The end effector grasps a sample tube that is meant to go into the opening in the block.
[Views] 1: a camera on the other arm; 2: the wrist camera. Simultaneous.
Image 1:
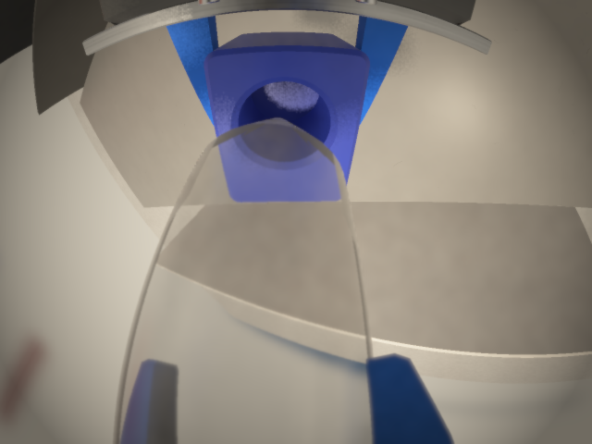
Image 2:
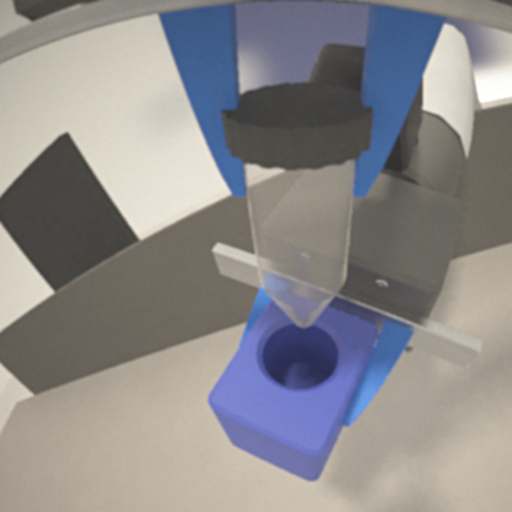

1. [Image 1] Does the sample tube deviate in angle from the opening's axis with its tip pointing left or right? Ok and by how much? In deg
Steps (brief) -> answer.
Tip at [277, 129]
50 mm back along its center line: [250, 353]
If it were straight, that would be at [270, 355]
The difference has a component of 19.1 px left
At about 8.7 px/mm, that's 19.1 / 8.7 = 2.2 mm
Its tail end leans asin(2.2 / 50) = 3° that way, so its tip points right
So: 3° right
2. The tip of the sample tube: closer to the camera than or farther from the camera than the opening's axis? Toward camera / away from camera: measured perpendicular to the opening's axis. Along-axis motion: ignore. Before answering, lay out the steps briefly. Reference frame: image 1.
Image 1: tip at [277, 129], opening at [284, 128]
Image 2: tip at [303, 320], opening at [300, 351]
Let g be the gap along the axis, d the offset away from image 1's camera, and s the offset to the right in image 1
s ≈ -1.8 mm
In image 1 it looks 0.4 mm out along the axis: 0.47 g + 0.88 d + 0.02 s = 0.4
In image 2 it looks 11.3 mm out along the axis: 0.51 g - 0.76 d - 0.41 s = 11.3
Solving: g = 11.9 mm, d = -5.9 mm
So: Closer
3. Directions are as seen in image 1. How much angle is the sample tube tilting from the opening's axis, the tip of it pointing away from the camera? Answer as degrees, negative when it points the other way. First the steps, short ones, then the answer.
Tip at [277, 129]
50 mm back along its center line: [250, 353]
If it were straight, that would be at [270, 355]
The difference has a component of 1.2 px closer to the camera
At about 1.23 px/mm, that's 1.2 / 1.23 = 1.0 mm
Its tail end leans asin(1.0 / 50) = 1° that way, so its tip points farther from the camera
So: 1
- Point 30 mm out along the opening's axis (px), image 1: [283, 196]
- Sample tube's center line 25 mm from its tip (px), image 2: [302, 269]
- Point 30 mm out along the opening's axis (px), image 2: [300, 301]
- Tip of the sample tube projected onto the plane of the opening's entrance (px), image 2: [303, 338]
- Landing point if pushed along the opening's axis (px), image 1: [279, 110]
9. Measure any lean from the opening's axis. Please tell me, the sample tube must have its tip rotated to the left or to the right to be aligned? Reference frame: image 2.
To the left.
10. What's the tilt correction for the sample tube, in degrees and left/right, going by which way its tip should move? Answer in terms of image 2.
2° left
